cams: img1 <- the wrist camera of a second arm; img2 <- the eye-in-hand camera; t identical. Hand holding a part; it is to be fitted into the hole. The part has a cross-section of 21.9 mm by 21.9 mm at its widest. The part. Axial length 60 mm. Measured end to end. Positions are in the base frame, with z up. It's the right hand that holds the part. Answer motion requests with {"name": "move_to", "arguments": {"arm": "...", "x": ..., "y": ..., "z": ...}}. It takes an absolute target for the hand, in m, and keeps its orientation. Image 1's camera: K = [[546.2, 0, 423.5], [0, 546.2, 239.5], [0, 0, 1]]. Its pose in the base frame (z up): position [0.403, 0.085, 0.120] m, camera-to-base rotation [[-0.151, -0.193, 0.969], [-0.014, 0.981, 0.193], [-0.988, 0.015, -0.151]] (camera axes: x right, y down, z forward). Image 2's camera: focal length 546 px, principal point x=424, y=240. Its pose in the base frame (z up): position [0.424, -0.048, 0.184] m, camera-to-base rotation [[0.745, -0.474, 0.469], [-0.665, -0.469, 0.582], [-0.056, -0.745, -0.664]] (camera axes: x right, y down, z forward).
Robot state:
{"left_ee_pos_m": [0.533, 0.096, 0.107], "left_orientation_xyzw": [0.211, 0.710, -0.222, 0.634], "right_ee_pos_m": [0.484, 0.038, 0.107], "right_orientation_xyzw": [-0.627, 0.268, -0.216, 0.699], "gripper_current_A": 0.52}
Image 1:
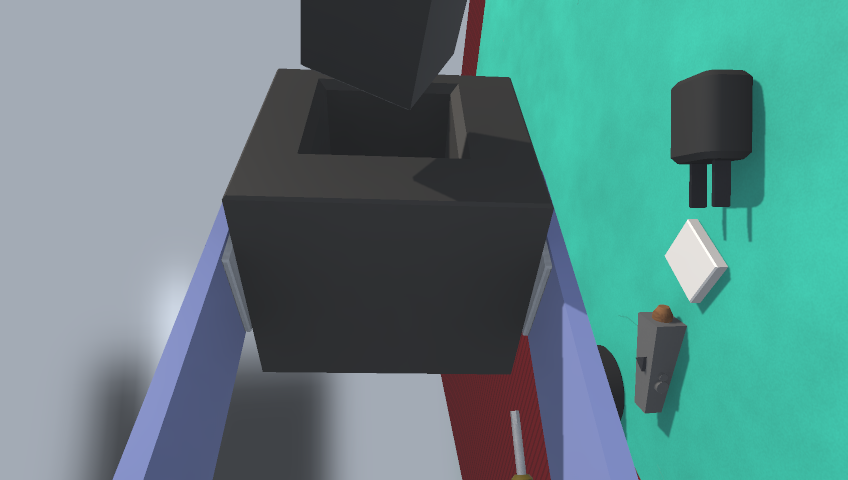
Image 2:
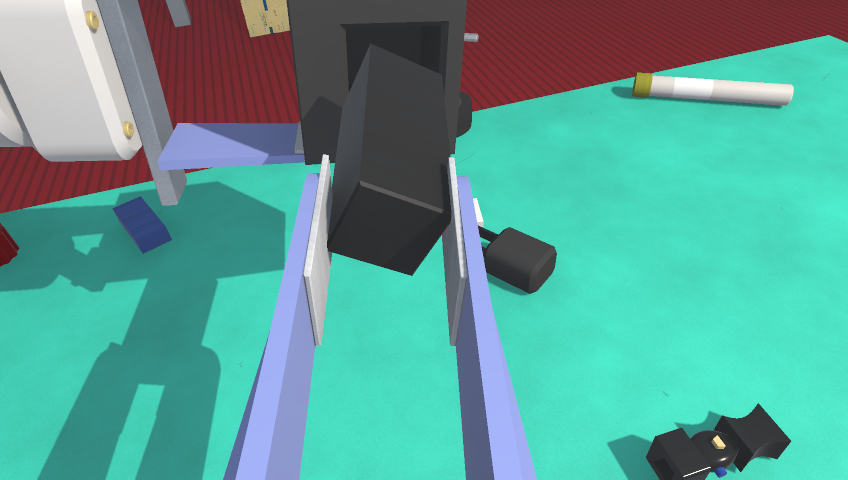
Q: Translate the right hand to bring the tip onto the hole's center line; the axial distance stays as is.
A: {"name": "move_to", "arguments": {"arm": "right", "x": 0.487, "y": 0.036, "z": 0.106}}
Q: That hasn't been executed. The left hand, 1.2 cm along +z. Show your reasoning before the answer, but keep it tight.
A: Now at [0.533, 0.096, 0.107]
Move by [0.000, 0.000, 0.012]
x: 0.533 + 0.000 = 0.533
y: 0.096 + 0.000 = 0.096
z: 0.107 + 0.012 = 0.119
Answer: {"name": "move_to", "arguments": {"arm": "left", "x": 0.533, "y": 0.096, "z": 0.119}}
